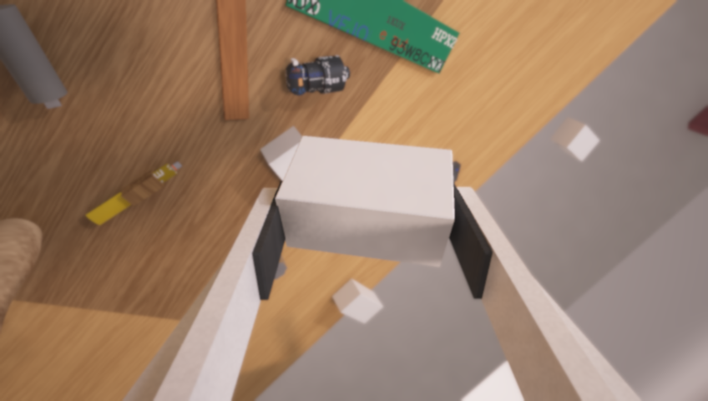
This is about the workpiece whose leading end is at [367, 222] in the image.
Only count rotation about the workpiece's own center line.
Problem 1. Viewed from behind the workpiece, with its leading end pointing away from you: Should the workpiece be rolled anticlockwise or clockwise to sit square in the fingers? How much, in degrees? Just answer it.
Anticlockwise, 9.6°

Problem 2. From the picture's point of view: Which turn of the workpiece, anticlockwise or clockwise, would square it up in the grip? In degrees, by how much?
Anticlockwise, 9.6°

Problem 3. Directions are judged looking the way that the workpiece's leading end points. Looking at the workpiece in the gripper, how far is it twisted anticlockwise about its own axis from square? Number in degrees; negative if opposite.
-9.6

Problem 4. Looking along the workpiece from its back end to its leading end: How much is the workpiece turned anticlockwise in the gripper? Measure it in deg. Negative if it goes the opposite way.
-9.6
